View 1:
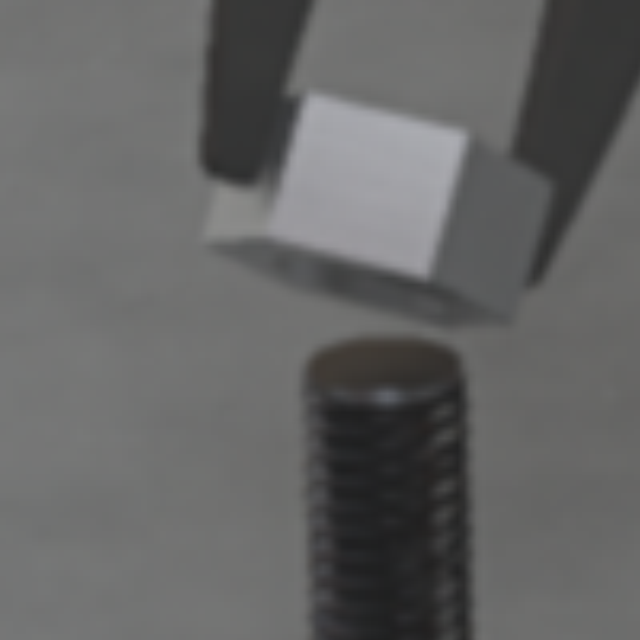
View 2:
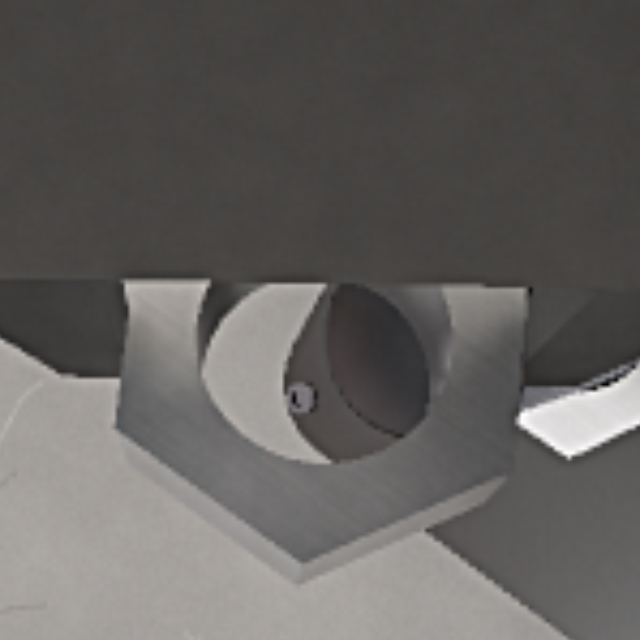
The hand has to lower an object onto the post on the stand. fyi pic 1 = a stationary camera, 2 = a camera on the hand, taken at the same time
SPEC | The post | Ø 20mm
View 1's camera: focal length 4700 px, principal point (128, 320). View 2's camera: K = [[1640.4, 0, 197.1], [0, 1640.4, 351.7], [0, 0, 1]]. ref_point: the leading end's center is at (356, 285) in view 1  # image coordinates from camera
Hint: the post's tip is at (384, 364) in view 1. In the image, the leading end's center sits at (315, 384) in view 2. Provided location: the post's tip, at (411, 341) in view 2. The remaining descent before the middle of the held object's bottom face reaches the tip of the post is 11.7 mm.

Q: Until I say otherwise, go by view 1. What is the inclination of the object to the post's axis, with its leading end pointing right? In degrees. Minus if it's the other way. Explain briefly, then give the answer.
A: Leading end at (356, 285)
10 mm back along its center line: (380, 201)
If it were straight, that would be at (354, 202)
The difference has a component of 26.2 px right
At about 8.83 px/mm, that's 26.2 / 8.83 = 3.0 mm
Its back end leans asin(3.0 / 10) = 17° that way, so its leading end points left
Answer: -17

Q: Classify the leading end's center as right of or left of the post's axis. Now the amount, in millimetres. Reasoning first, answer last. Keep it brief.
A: Leading end at (356, 285), post at (384, 364)
Gap along the axis ≈ 11.7 mm
Pushed straight on, it lands at (359, 380)
Its miss has a component of 24.9 px left
Scale that way ≈ 8.71 px/mm
Offset = 24.9 / 8.71 = 2.9 mm
Answer: left, 2.9 mm

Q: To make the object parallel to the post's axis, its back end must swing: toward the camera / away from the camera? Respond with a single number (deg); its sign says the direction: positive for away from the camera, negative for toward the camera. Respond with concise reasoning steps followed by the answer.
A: If it were straight, the object would be seen about 68° from end-on
It's seen about 99° from end-on
Its back end leans 99 - 68 = 31° away from the camera, so its leading end points toward the camera
Answer: -31

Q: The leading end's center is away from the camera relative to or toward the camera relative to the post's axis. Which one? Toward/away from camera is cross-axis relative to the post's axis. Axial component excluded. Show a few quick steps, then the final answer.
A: View 1: leading end at (356, 285), post at (384, 364)
View 2: leading end at (315, 384), post at (411, 341)
Let g be the gap along the axis, d the offset away from view 1's camera, and s the offset to the right in view 1
s ≈ -2.9 mm
In view 1 it looks 9.1 mm out along the axis: 0.92 g + 0.38 d = 9.1
In view 2 it looks 2.0 mm across the axis (down is positive): -0.81 d + 0.58 s = 2.0
Solving: g = 11.8 mm, d = -4.5 mm
Answer: toward
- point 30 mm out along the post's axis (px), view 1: (376, 119)
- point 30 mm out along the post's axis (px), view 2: (260, 373)
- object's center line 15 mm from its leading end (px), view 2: (322, 343)
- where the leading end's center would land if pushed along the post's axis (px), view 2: (369, 371)
